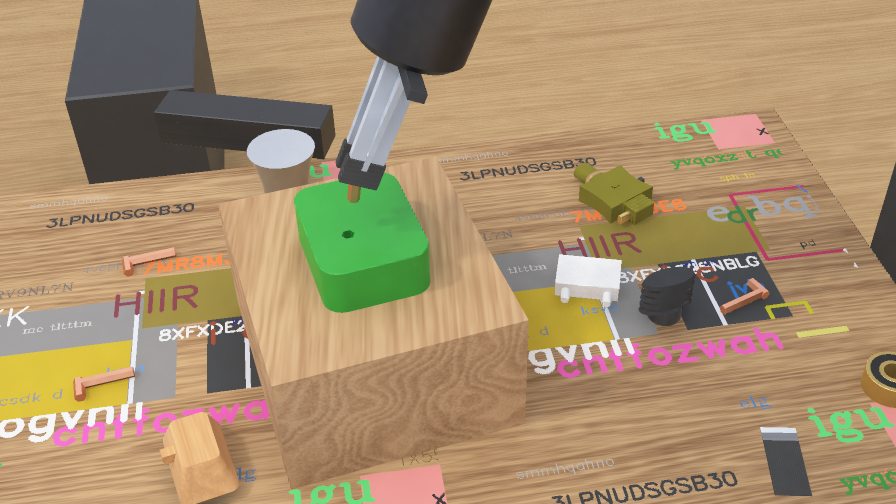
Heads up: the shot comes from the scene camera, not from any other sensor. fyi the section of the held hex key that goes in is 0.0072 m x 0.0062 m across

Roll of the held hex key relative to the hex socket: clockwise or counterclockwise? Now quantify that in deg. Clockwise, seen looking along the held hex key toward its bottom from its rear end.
Hard to tell from this view: probably between 21° clockwise and 9° counterclockwise. I'd look again from closer, or from another side.
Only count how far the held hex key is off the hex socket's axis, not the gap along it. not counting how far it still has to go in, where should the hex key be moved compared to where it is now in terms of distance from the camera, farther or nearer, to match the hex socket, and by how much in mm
nearer, 3.8 mm
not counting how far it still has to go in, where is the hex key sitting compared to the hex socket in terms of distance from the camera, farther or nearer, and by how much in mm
farther, 3.8 mm
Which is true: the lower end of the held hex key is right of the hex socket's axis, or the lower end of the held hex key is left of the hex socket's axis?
Right
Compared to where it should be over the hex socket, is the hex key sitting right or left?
right
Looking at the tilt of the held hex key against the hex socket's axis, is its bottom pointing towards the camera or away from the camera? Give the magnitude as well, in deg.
4° away
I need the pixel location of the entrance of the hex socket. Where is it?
(348, 234)
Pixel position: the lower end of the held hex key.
(353, 199)
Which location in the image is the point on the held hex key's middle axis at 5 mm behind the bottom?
(354, 193)
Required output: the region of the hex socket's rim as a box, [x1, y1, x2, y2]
[341, 230, 354, 238]
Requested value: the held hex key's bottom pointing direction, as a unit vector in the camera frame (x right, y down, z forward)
[-0.13, 0.71, 0.69]
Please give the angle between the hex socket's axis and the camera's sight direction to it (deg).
50
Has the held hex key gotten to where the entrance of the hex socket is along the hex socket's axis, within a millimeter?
No
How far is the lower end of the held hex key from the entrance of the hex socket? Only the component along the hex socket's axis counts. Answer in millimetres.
21.8 mm
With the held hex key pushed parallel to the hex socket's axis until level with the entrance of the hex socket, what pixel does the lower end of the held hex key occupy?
(356, 229)
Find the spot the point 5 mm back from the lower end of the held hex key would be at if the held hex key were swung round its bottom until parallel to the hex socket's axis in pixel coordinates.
(352, 192)
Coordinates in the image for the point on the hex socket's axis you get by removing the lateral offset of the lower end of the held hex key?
(344, 204)
